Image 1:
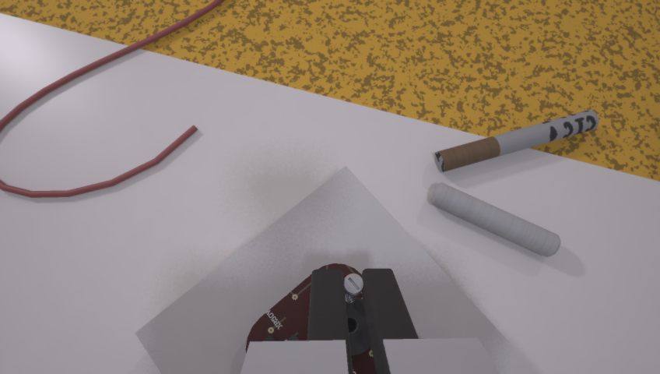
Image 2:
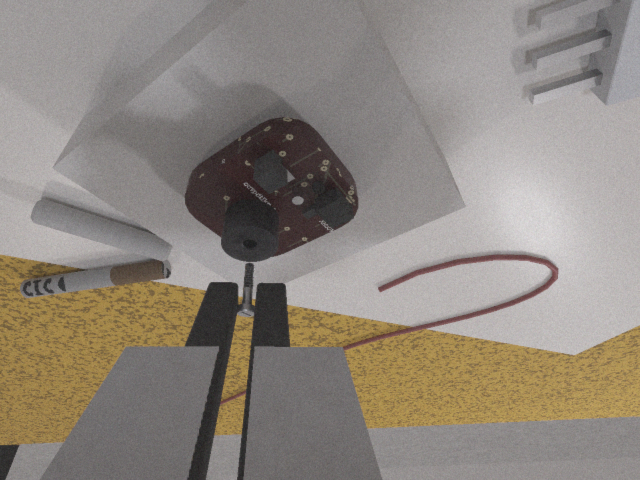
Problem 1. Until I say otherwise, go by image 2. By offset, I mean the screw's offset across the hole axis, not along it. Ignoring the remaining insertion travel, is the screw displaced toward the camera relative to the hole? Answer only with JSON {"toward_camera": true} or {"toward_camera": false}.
{"toward_camera": false}
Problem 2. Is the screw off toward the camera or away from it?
away
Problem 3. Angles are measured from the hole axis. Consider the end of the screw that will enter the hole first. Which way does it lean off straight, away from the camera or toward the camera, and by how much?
Toward the camera, 9°
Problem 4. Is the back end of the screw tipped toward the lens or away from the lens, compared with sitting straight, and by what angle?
Away from the lens, 9°
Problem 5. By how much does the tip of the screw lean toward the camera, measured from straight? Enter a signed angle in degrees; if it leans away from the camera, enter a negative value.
9°
